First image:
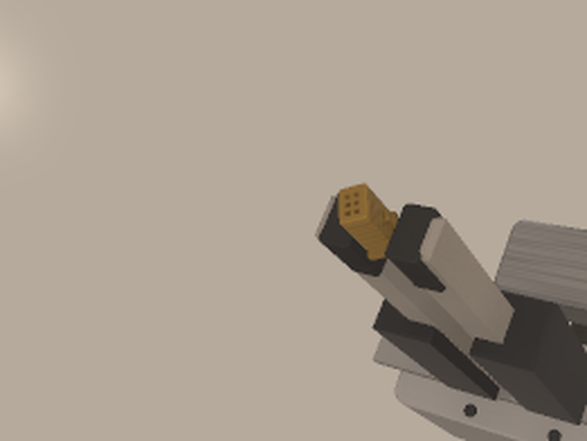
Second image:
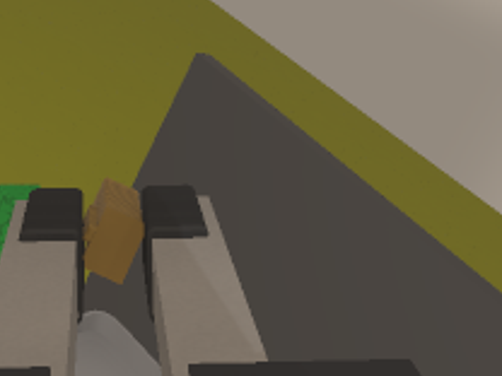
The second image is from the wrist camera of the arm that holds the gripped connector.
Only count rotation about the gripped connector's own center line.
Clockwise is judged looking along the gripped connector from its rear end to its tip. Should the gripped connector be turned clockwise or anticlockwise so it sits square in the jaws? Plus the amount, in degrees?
anticlockwise, 26°
